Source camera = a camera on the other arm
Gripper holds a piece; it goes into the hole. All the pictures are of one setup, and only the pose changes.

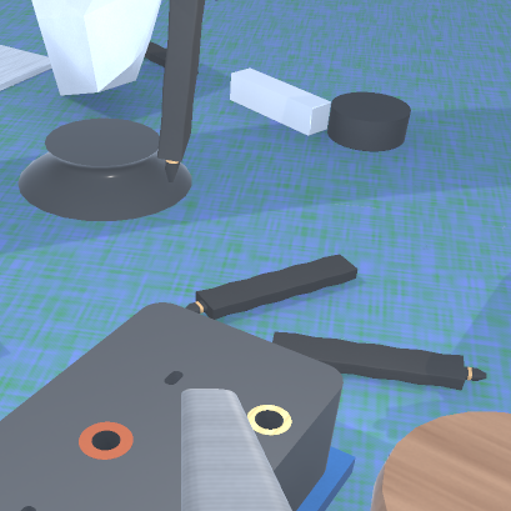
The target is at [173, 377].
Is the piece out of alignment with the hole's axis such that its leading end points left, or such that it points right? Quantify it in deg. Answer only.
Left, 5.1°

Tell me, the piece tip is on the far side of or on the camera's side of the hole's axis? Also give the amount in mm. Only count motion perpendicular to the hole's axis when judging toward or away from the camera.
Far side, 1.7 mm

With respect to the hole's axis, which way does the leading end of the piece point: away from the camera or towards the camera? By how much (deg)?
Away, 3.9°
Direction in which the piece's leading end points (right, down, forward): [-0.12, 0.66, 0.74]

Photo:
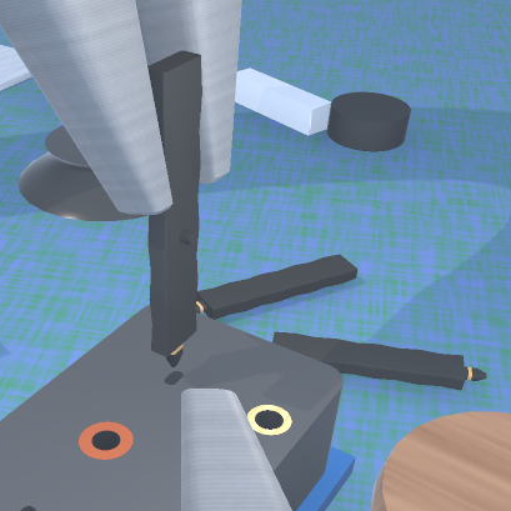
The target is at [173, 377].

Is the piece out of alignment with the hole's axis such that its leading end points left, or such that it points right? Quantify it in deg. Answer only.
Right, 0.2°

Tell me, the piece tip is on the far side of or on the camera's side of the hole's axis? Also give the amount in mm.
Camera's side, 0.1 mm

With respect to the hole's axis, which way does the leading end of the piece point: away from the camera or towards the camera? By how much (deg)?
0.0°
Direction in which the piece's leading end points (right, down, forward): [-0.02, 0.71, 0.70]

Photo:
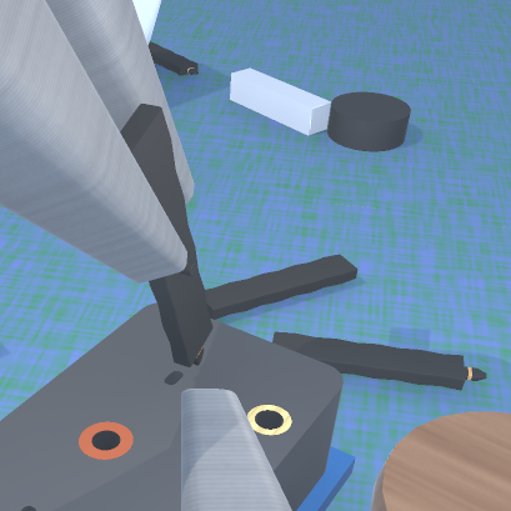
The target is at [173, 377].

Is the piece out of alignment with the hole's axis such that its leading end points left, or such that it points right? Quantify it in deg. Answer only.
Right, 10.3°

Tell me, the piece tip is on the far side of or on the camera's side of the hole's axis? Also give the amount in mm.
Far side, 4.1 mm

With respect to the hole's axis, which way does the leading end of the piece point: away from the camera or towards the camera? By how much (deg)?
Away, 16.2°
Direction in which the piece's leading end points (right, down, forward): [0.15, 0.48, 0.86]

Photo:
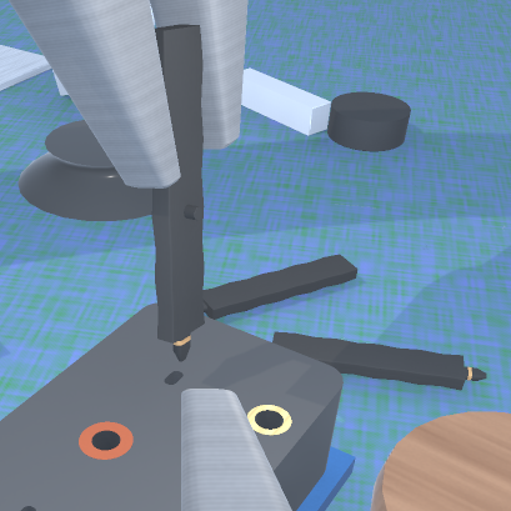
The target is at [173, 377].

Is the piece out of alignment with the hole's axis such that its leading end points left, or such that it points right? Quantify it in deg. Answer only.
Right, 1.8°

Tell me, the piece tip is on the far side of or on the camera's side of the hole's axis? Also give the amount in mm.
Camera's side, 3.4 mm

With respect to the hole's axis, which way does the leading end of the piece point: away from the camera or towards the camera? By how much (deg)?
Towards, 10.7°
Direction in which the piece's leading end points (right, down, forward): [0.01, 0.83, 0.56]

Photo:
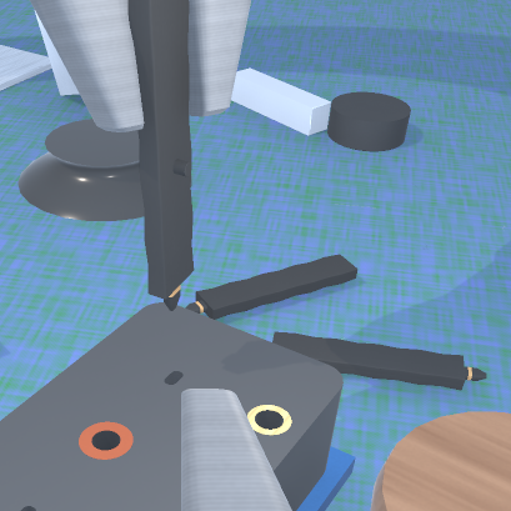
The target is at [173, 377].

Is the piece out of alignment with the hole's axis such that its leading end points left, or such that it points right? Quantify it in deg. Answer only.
Right, 2.1°

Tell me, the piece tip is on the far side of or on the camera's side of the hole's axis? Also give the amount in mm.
Far side, 2.5 mm

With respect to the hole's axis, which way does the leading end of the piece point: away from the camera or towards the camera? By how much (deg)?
Away, 2.9°
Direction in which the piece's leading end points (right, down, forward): [0.01, 0.67, 0.74]

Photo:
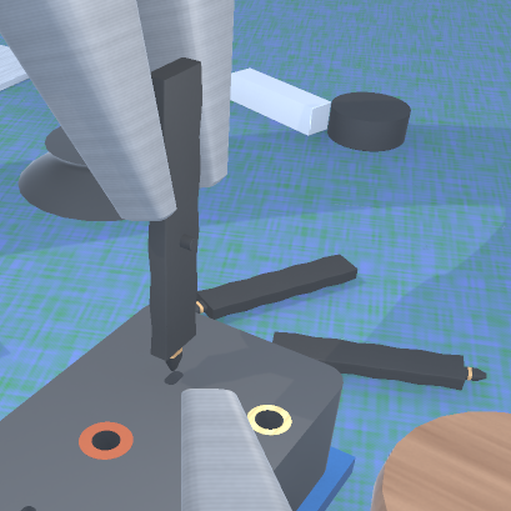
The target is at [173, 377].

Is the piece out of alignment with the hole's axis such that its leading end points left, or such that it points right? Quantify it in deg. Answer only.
0.0°

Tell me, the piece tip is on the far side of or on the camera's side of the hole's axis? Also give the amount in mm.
0.0 mm

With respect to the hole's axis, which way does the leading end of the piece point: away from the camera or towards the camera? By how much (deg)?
0.0°
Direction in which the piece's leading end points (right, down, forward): [-0.03, 0.71, 0.70]

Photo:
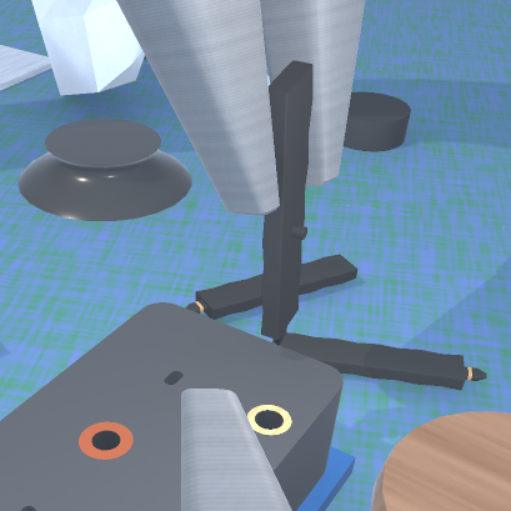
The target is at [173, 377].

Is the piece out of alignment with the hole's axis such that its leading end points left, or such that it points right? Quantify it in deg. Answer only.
Right, 3.9°

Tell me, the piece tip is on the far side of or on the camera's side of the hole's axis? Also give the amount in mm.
Far side, 15.6 mm

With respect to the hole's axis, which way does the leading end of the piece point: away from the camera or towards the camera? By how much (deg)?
Away, 7.8°
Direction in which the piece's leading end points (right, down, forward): [0.05, 0.61, 0.79]

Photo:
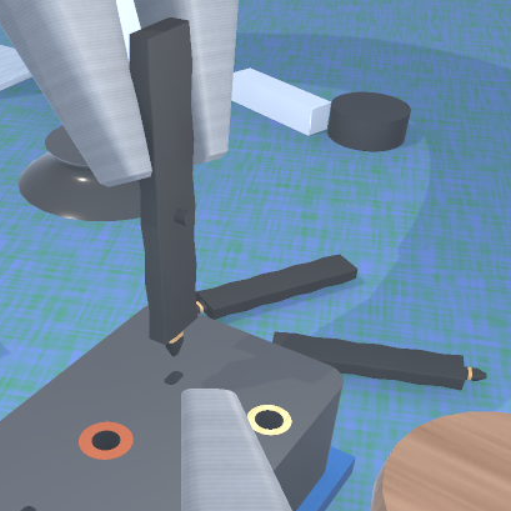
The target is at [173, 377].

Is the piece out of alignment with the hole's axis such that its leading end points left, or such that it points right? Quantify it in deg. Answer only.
Right, 2.3°

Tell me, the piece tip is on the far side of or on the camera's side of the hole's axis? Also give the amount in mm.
Camera's side, 4.3 mm

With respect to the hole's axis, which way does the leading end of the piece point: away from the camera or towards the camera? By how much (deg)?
Towards, 0.5°
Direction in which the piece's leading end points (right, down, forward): [0.01, 0.72, 0.70]
